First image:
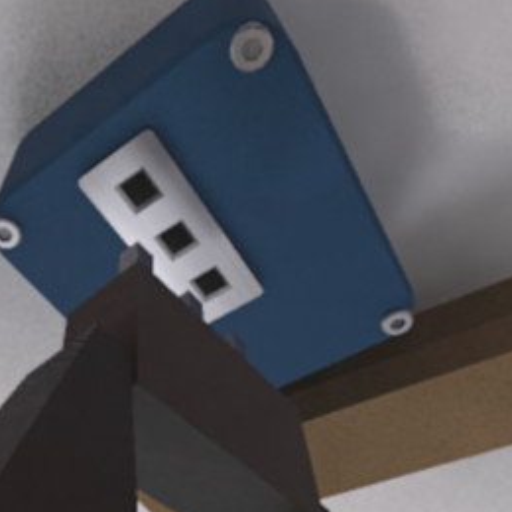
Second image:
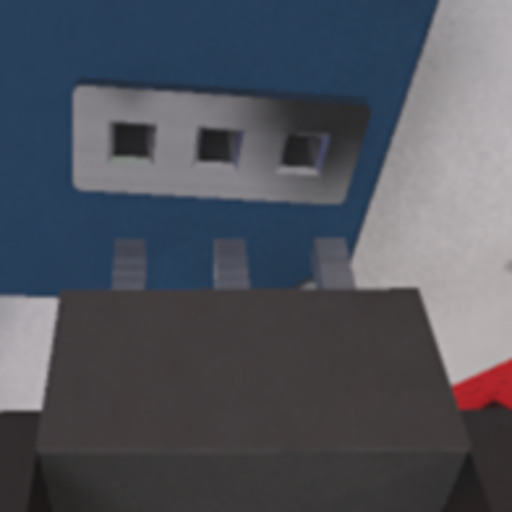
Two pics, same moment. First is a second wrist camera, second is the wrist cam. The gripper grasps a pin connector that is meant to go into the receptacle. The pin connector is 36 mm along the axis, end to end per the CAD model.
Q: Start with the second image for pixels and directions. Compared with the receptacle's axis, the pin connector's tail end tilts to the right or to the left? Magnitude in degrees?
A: left, 2°
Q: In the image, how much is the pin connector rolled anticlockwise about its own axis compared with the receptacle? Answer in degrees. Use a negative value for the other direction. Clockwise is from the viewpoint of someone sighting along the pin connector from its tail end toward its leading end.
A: 6
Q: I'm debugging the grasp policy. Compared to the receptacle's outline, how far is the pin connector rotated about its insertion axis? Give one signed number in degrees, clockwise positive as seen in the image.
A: -6°
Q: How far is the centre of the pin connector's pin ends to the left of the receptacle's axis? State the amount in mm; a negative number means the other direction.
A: 0.4
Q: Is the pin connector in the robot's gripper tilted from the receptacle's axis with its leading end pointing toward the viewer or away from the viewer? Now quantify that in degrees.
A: away, 1°
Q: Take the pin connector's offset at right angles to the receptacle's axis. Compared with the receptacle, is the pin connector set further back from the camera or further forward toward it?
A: Further back
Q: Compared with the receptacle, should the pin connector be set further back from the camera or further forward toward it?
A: Further forward
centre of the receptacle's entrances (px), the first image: (176, 241)
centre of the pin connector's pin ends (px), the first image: (186, 302)
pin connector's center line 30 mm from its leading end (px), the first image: (198, 449)
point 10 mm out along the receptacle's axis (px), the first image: (178, 270)
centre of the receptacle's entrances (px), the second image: (217, 149)
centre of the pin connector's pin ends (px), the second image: (229, 250)
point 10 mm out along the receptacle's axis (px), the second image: (223, 190)
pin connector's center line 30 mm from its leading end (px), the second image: (244, 445)
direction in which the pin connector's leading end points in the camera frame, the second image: [0.01, -0.73, 0.68]
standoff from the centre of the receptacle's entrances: 20.6 mm
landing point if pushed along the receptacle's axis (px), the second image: (216, 158)
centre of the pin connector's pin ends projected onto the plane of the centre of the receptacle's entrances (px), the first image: (183, 237)
